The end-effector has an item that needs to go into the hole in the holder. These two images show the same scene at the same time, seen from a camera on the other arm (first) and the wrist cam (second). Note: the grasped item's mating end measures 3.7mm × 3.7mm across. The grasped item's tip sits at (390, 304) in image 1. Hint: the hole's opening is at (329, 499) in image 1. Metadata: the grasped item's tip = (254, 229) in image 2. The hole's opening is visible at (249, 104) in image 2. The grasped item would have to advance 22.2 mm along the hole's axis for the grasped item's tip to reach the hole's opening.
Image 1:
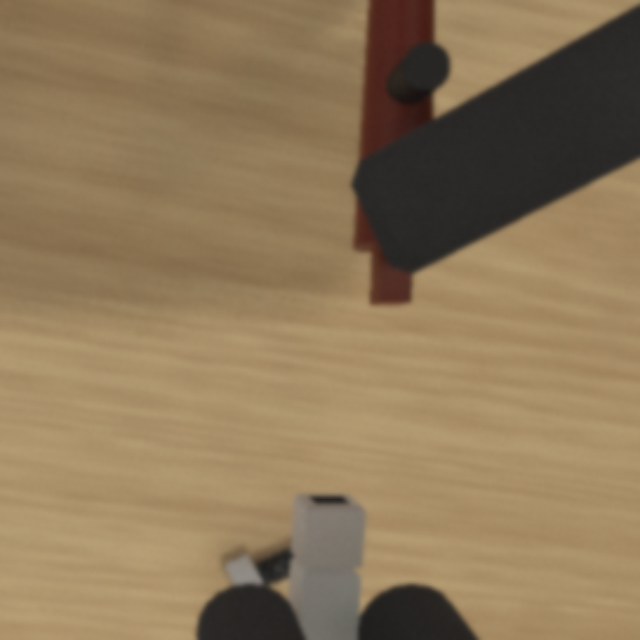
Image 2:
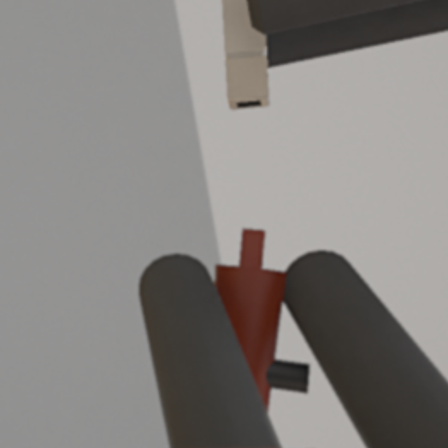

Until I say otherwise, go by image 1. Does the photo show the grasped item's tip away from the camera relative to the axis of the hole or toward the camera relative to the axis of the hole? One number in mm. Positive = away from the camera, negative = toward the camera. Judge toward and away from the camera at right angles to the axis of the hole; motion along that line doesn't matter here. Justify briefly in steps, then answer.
Image 1: tip at (390, 304), hole at (329, 499)
Image 2: tip at (254, 229), hole at (249, 104)
Let g be the gap along the axis, d the offset away from image 1's camera, and s the offset to the right in image 1
s ≈ 5.3 mm
In image 1 it looks 21.9 mm out along the axis: 0.97 g + 0.24 d - 0.01 s = 21.9
In image 2 it looks -0.4 mm across the axis (right is positive): -0.97 d + 0.22 s = -0.4
Solving: g = 22.2 mm, d = 1.6 mm
So: 1.6
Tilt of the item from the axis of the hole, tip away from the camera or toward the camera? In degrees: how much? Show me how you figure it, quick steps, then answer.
If it were straight, the item would be seen about 86° from end-on
It's seen about 95° from end-on
Its rear end leans 95 - 86 = 9° away from the camera, so its tip points toward the camera
So: 9° toward
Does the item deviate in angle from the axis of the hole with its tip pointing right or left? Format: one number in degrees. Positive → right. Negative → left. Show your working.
Tip at (390, 304)
30 mm back along its center line: (400, 19)
If it were straight, that would be at (411, 8)
The difference has a component of 9.4 px left
At about 9.88 px/mm, that's 9.4 / 9.88 = 1.0 mm
Its rear end leans asin(1.0 / 30) = 2° that way, so its tip points right
So: 2
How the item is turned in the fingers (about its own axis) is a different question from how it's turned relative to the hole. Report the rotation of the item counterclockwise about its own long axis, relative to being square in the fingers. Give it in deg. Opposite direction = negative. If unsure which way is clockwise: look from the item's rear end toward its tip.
15
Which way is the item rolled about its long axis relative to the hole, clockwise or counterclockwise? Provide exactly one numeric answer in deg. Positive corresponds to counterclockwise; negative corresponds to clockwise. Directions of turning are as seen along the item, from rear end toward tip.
0
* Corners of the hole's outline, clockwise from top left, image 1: (308, 495), (342, 495), (350, 503), (315, 503)
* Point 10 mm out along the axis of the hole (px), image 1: (334, 413)
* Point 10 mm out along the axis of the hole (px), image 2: (252, 161)
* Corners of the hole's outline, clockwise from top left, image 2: (236, 102), (260, 100), (261, 106), (237, 108)
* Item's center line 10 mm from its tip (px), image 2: (248, 291)
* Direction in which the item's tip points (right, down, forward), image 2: [0.12, -0.99, 0.10]
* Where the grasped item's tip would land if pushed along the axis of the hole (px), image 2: (246, 95)
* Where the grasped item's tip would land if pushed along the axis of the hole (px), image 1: (376, 499)
